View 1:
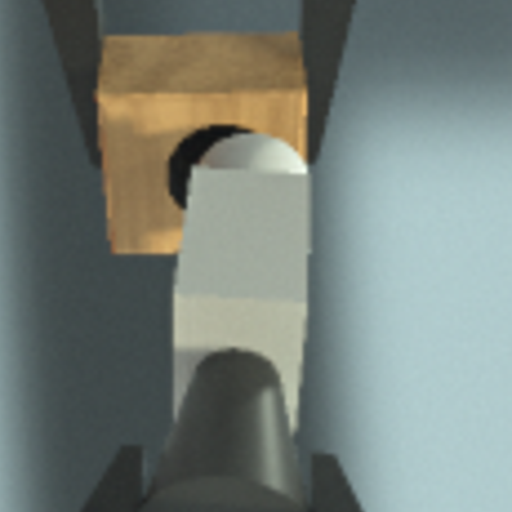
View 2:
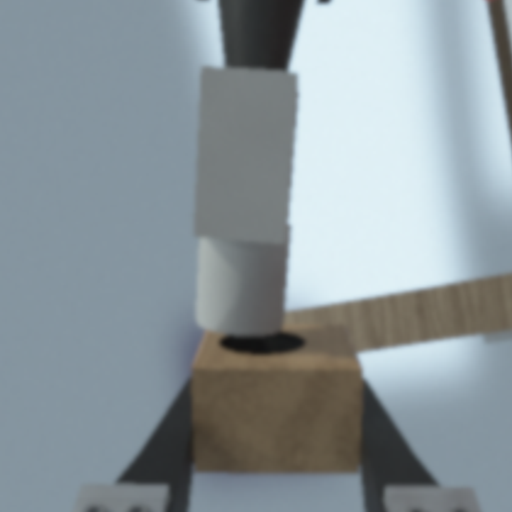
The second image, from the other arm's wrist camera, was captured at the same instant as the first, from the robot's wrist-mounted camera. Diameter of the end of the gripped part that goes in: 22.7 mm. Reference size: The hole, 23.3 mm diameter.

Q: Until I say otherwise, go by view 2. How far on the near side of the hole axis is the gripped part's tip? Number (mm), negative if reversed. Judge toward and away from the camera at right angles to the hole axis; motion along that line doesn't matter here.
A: 1.3
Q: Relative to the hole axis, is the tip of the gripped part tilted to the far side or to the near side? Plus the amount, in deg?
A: Near side, 3°
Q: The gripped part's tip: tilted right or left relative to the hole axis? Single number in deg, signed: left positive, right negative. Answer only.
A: 4
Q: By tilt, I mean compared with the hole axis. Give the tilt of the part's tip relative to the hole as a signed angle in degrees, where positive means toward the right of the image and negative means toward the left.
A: -4°
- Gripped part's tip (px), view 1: (252,181)
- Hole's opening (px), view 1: (223,176)
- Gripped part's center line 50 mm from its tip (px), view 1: (239,345)
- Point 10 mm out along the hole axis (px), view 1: (223,202)
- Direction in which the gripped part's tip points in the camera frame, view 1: [0.06, -0.70, 0.72]
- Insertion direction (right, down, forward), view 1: [-0.01, -0.66, 0.75]
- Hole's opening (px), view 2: (262,341)
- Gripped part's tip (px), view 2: (239,325)
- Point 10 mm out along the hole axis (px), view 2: (262,304)
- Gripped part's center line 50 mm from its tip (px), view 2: (253,121)
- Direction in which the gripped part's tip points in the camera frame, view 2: [-0.07, 0.97, 0.25]
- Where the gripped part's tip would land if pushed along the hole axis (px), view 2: (240,343)
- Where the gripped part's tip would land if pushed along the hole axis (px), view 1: (251,168)
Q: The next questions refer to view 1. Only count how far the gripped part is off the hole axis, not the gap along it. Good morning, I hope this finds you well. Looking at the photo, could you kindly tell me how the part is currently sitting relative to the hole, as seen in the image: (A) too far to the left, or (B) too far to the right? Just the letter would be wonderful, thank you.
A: B
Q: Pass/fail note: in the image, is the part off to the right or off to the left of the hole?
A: Off to the right
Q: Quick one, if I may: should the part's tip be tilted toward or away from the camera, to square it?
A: Away
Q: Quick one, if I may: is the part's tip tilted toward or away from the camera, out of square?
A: Toward
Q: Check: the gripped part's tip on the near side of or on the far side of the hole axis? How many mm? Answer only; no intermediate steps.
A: Near side, 1.4 mm
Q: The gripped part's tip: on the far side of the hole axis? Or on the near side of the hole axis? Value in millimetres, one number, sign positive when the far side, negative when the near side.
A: -1.4
